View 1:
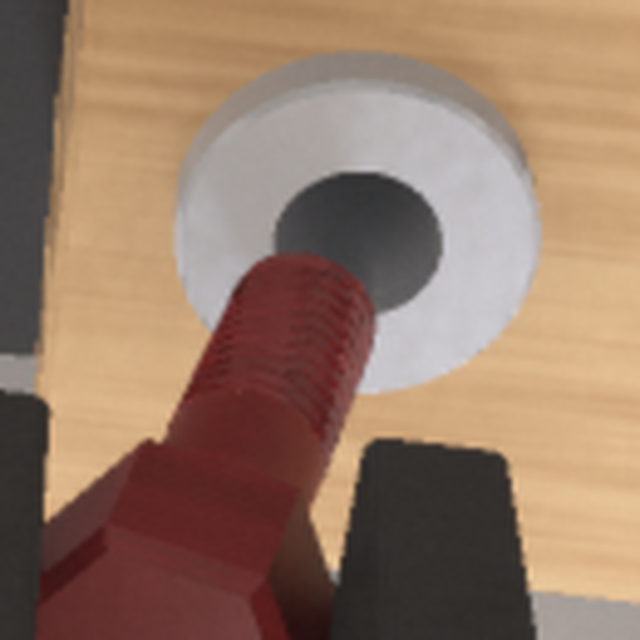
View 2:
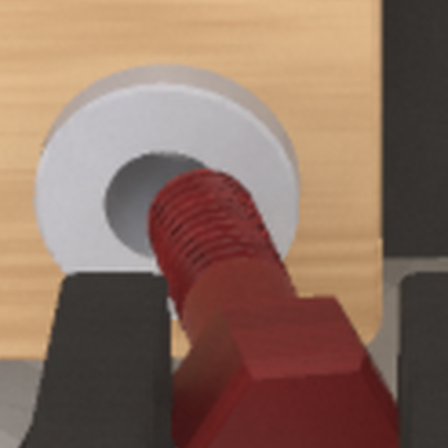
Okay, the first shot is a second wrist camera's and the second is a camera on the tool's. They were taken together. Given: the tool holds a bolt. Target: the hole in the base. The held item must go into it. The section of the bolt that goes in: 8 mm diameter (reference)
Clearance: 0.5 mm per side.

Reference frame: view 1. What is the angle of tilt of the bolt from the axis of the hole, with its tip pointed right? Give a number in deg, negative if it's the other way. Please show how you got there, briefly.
Tip at (304, 315)
20 mm back along its center line: (212, 532)
If it were straight, that would be at (320, 548)
The difference has a component of 106.5 px left
At about 21.68 px/mm, that's 106.5 / 21.68 = 4.9 mm
Its rear end leans asin(4.9 / 20) = 14° that way, so its tip points right
=> +14

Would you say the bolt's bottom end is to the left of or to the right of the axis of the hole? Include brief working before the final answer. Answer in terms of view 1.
Tip at (304, 315), hole at (357, 245)
Gap along the axis ≈ 4.7 mm
Pushed straight in, it lands at (301, 267)
Its miss has a component of 58.2 px left
Scale that way ≈ 18.84 px/mm
Offset = 58.2 / 18.84 = 3.1 mm
=> left

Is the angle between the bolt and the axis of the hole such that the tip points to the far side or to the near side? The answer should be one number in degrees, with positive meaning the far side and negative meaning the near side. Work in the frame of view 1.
+2

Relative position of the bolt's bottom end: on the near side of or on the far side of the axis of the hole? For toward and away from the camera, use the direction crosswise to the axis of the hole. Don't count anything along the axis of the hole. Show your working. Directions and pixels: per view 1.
View 1: tip at (304, 315), hole at (357, 245)
View 2: tip at (199, 216), hole at (166, 206)
Let g be the gap along the axis, d the offset away from view 1's camera, and s the offset to the right in view 1
s ≈ -3.1 mm
In view 1 it looks 3.4 mm out along the axis: 0.52 g + 0.86 d + 0.02 s = 3.4
In view 2 it looks 0.4 mm out along the axis: 0.48 g - 0.81 d + 0.33 s = 0.4
Solving: g = 4.8 mm, d = 1.1 mm
=> far side

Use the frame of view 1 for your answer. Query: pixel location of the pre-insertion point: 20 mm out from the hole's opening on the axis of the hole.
(379, 464)

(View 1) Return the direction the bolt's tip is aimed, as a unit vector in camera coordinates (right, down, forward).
[0.30, -0.40, 0.87]

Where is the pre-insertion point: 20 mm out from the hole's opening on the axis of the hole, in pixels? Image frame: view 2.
(145, 355)

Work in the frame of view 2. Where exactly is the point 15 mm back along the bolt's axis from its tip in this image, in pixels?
(244, 322)

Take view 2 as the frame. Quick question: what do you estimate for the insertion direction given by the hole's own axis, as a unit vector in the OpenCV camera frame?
[0.00, -0.46, 0.89]

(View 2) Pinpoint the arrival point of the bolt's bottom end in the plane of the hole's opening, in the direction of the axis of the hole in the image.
(203, 185)

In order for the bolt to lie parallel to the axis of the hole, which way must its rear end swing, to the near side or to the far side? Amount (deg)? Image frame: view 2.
3° to the far side

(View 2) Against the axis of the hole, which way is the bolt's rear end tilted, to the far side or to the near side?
near side
